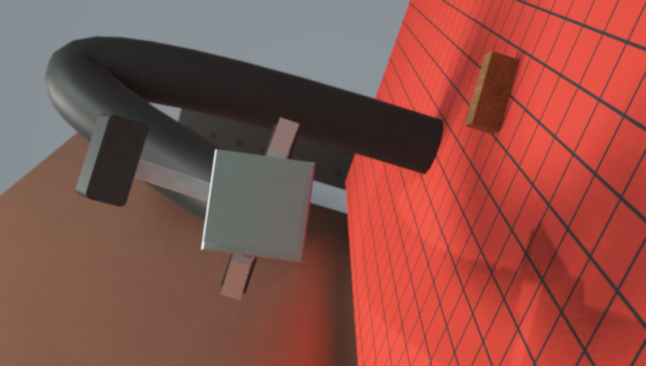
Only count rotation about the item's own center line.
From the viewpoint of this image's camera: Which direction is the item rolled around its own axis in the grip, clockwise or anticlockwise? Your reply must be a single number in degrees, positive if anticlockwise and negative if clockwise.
11
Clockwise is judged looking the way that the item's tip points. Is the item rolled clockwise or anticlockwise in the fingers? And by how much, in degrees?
11° clockwise
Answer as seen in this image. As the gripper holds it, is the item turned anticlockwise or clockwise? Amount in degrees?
11° anticlockwise
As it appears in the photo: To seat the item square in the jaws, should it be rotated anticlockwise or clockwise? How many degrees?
11° clockwise
